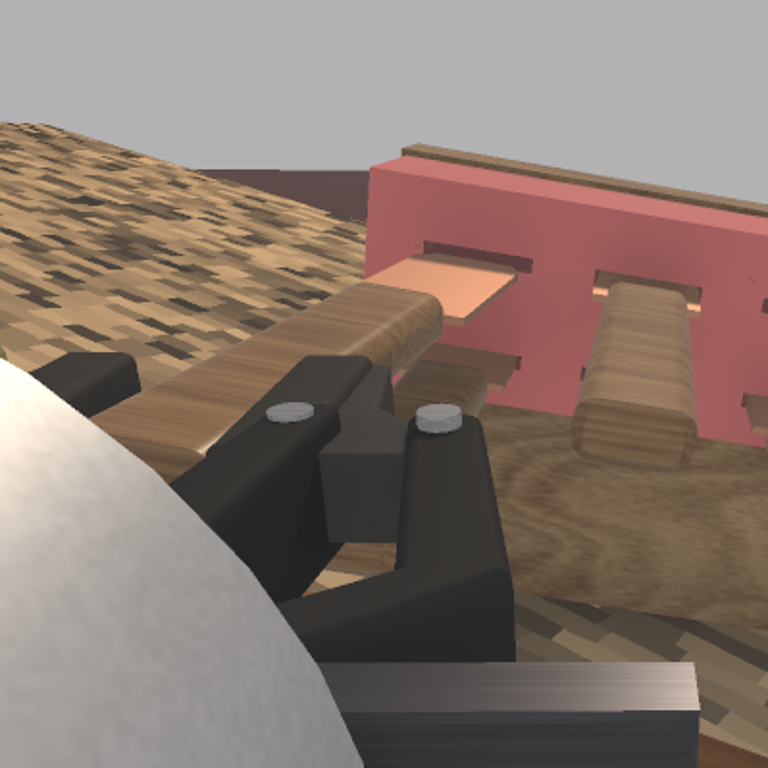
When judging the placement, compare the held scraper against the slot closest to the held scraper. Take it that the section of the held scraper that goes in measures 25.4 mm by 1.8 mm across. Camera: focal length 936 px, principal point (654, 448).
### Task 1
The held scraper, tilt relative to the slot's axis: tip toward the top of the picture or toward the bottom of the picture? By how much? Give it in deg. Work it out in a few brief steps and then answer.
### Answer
Tip at (474, 261)
50 mm back along its center line: (407, 305)
If it were straight, that would be at (426, 308)
The difference has a component of 3.3 px toward the top of the picture
At about 5.01 px/mm, that's 3.3 / 5.01 = 0.7 mm
Its back end leans asin(0.7 / 50) = 1° that way, so its tip points toward the bottom of the picture
Answer: Down, 1°
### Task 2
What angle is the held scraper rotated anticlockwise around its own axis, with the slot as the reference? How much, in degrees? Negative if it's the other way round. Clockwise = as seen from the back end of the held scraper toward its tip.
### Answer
0
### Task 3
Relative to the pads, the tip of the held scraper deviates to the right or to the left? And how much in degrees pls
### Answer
Right, 7°
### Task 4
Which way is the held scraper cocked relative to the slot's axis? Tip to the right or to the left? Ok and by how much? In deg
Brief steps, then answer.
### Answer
Tip at (474, 261)
50 mm back along its center line: (407, 305)
If it were straight, that would be at (426, 308)
The difference has a component of 18.8 px to the left
At about 5.05 px/mm, that's 18.8 / 5.05 = 3.7 mm
Its back end leans asin(3.7 / 50) = 4° that way, so its tip points to the right
Answer: Right, 4°
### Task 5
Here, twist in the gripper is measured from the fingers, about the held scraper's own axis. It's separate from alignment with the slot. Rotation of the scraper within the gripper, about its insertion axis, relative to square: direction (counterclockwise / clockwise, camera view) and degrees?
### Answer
clockwise, 8°
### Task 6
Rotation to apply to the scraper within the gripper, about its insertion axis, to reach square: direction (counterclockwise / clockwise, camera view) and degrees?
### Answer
counterclockwise, 8°
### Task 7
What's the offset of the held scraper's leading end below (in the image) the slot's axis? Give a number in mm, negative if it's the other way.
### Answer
0.3
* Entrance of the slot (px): (478, 257)
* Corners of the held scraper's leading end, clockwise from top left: (438, 253), (512, 266), (511, 270), (437, 256)
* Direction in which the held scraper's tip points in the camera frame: [0.09, -0.36, 0.93]
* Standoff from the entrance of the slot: 4.3 mm
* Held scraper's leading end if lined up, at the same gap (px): (474, 260)
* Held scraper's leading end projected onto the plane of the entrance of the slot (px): (478, 258)
